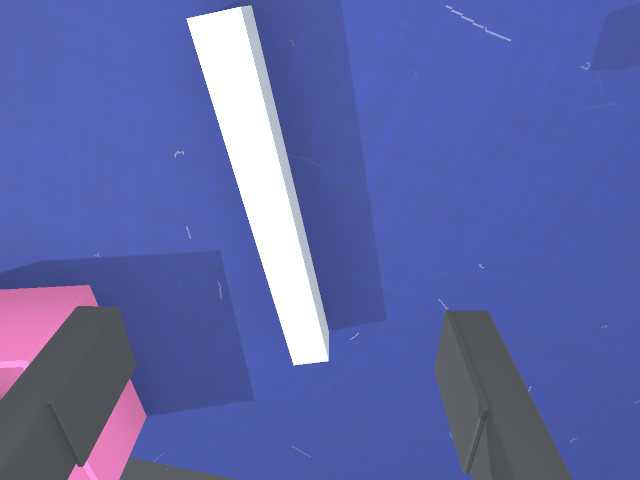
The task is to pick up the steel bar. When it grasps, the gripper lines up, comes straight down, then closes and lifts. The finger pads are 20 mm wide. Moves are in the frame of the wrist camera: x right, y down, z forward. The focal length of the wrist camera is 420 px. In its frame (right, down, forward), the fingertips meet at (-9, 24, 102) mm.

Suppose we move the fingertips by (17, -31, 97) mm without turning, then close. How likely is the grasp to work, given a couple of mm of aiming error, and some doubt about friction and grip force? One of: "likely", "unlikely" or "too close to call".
too close to call
